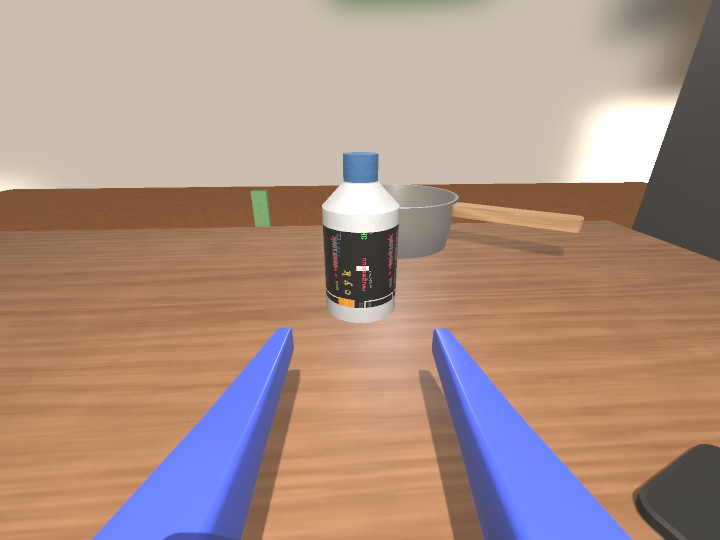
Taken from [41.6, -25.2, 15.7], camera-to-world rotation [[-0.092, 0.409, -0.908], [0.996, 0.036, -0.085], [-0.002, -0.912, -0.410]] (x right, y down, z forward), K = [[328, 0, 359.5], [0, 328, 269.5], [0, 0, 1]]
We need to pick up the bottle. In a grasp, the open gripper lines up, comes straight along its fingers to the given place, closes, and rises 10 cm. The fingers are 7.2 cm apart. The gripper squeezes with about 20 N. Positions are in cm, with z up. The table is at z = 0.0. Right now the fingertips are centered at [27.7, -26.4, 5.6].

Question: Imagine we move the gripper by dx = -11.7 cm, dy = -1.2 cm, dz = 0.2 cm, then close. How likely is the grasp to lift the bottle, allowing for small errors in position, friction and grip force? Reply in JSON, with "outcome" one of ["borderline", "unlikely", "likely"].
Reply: {"outcome": "borderline"}

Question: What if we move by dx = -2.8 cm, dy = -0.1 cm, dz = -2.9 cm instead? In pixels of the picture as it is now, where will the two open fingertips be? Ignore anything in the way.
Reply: [308, 349] and [422, 349]

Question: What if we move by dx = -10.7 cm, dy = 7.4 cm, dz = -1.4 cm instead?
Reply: [420, 279] and [509, 279]
